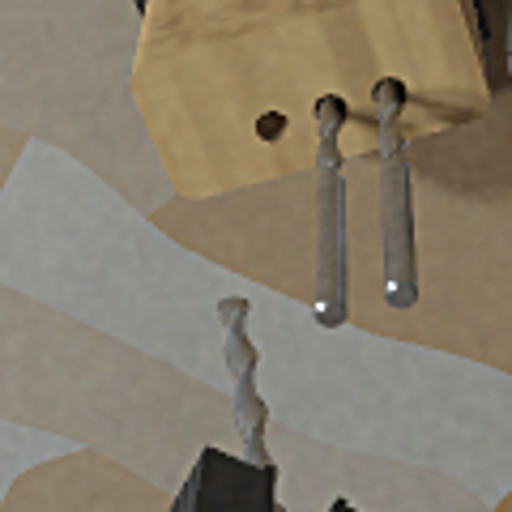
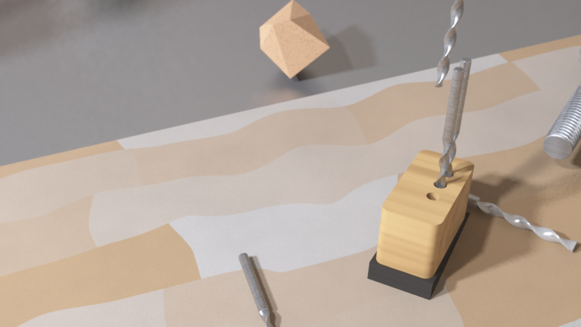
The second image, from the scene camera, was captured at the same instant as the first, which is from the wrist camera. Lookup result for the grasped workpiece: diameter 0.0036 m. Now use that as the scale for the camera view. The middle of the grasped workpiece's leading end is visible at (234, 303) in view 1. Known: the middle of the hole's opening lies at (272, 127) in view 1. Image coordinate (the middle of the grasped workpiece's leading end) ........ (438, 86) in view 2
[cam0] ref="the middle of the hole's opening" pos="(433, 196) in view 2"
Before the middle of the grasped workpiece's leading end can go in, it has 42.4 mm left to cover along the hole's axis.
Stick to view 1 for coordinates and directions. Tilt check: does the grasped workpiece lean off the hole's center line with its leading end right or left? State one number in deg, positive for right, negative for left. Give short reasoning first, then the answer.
Leading end at (234, 303)
20 mm back along its center line: (252, 422)
If it were straight, that would be at (224, 421)
The difference has a component of 28.1 px right
At about 10.16 px/mm, that's 28.1 / 10.16 = 2.8 mm
Its back end leans asin(2.8 / 20) = 8° that way, so its leading end points left
Final answer: -8
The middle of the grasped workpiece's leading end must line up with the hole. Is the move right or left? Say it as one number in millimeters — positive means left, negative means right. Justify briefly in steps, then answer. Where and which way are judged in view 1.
Leading end at (234, 303), hole at (272, 127)
Gap along the axis ≈ 42.4 mm
Pushed straight in, it lands at (249, 110)
Its miss has a component of 24.1 px left
Scale that way ≈ 7.75 px/mm
Offset = 24.1 / 7.75 = 3.1 mm
Final answer: -3.1
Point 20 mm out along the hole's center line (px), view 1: (267, 210)
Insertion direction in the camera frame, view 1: [0.01, -0.52, 0.85]
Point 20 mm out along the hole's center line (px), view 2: (441, 146)
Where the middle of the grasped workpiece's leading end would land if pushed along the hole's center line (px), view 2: (422, 196)
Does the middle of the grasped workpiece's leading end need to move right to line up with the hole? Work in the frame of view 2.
Yes
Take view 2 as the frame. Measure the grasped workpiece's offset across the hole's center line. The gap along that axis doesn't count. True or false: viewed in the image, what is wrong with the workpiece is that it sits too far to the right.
False
